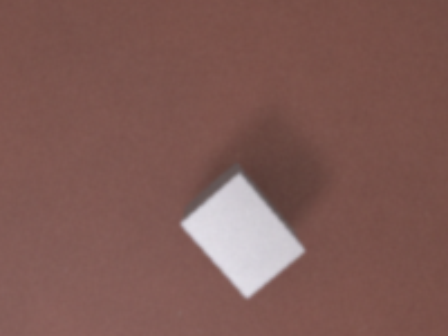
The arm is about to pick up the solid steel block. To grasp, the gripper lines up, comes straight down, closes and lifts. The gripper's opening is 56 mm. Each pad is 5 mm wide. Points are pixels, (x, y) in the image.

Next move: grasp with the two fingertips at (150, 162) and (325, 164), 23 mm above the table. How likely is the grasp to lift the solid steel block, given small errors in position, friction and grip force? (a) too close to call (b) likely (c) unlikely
c
